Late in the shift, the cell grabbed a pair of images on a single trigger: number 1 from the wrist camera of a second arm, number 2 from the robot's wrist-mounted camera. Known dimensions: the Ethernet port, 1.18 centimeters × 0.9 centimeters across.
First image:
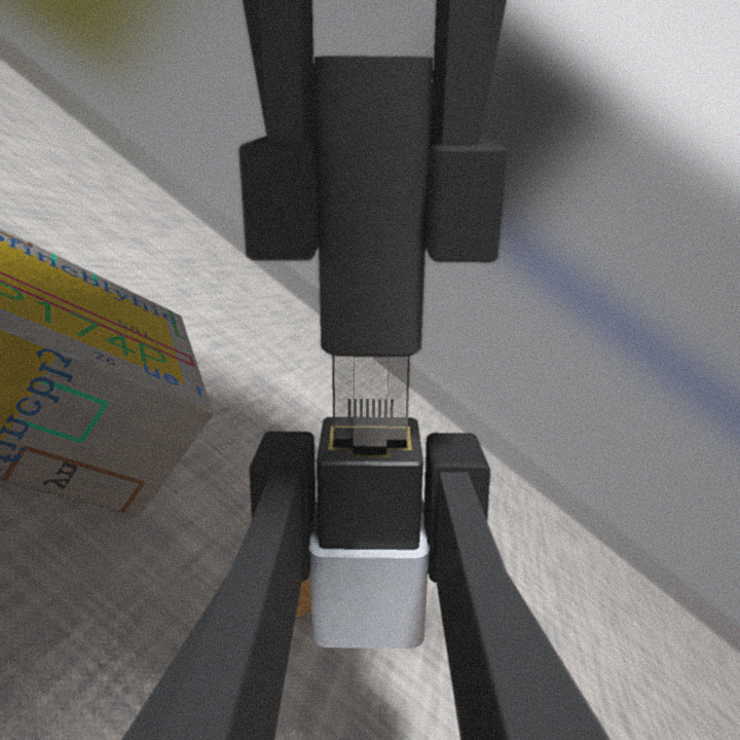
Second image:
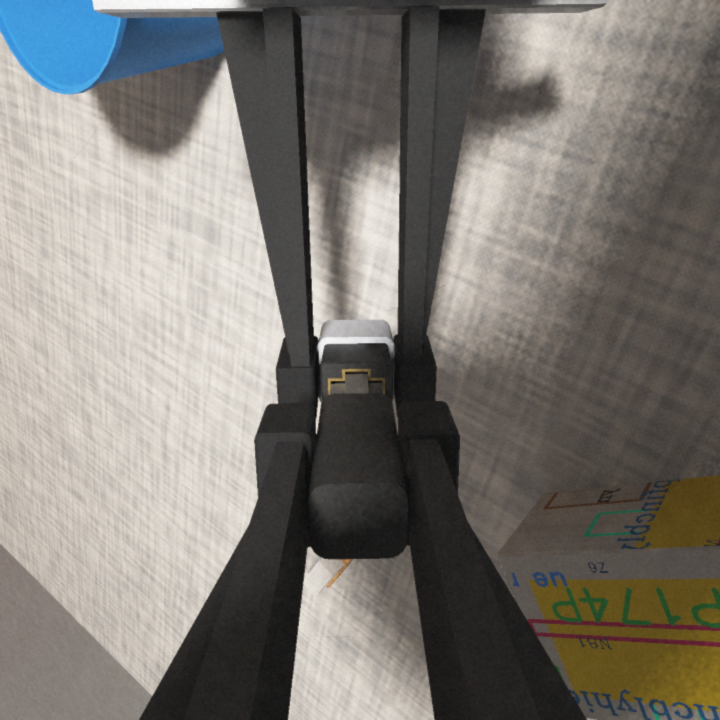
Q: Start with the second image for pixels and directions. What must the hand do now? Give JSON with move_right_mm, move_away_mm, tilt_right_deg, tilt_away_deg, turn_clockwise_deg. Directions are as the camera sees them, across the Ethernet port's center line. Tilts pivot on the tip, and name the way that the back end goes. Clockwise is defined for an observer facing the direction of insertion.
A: {"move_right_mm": 0.0, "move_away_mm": 0.0, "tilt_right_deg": 0, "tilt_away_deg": 0, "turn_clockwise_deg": 0}
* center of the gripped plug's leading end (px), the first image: (370, 430)
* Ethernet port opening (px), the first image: (370, 437)
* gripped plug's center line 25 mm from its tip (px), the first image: (371, 277)
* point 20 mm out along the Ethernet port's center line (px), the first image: (371, 319)
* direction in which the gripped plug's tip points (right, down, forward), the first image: [-0.01, 0.92, 0.39]
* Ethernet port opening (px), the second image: (356, 394)
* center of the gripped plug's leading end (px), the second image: (356, 396)
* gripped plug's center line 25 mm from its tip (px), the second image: (357, 441)
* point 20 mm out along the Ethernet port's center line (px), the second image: (357, 428)
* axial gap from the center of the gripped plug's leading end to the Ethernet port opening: 1 mm
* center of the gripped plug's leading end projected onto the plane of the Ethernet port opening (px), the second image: (356, 394)
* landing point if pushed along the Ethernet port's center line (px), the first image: (370, 437)
